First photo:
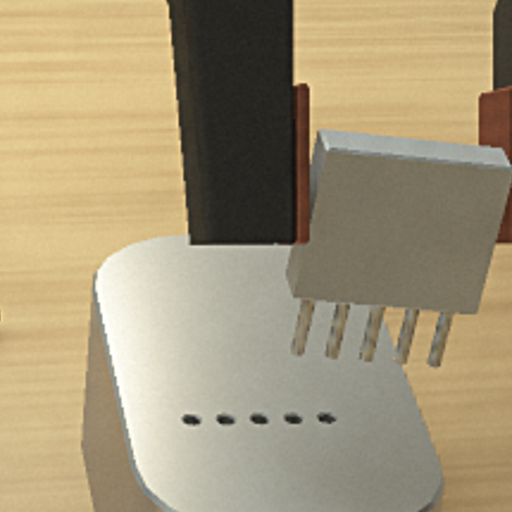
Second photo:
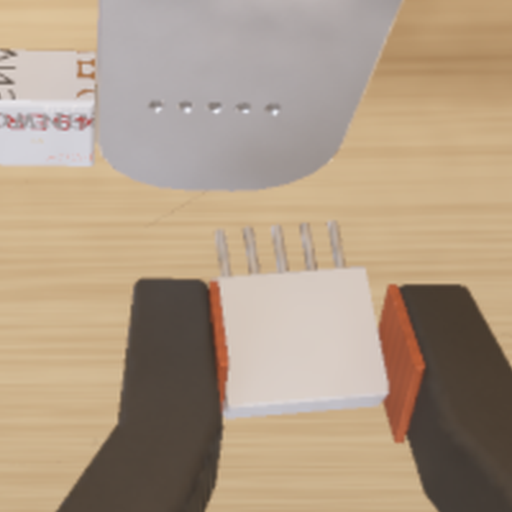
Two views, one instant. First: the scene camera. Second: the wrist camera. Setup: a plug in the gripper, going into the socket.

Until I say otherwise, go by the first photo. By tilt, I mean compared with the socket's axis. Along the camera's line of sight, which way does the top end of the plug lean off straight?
Away from the camera
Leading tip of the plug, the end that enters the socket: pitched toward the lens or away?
Toward the lens
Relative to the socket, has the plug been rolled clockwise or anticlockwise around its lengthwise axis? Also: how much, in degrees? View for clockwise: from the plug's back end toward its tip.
0°
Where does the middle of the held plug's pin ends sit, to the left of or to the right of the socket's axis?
right
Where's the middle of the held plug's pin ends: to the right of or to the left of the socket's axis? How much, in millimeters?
right, 10 mm
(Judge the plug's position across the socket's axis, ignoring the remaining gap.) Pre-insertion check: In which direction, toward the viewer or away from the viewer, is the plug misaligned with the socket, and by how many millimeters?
Toward the viewer, 6 mm
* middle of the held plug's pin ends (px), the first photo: (365, 358)
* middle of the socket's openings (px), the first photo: (260, 418)
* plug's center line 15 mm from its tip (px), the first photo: (398, 224)
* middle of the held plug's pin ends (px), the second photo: (276, 227)
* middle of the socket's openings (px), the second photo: (214, 107)
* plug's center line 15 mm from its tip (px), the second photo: (294, 340)
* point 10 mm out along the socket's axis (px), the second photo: (216, 181)
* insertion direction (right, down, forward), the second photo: [0.01, -0.94, 0.35]
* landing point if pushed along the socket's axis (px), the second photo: (272, 143)
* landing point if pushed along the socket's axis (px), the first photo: (353, 459)
